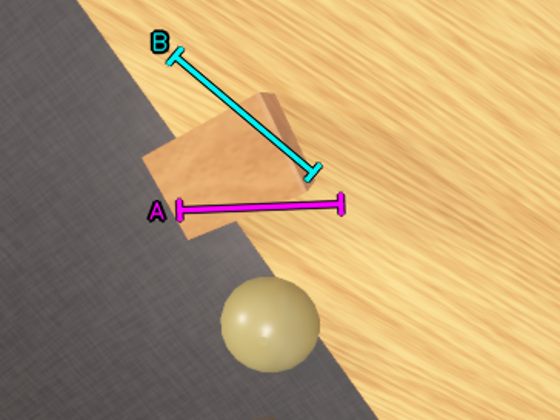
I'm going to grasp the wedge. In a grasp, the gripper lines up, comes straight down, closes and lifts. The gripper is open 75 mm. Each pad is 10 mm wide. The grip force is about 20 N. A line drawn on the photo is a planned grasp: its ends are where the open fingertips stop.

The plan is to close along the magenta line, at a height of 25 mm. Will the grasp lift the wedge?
No
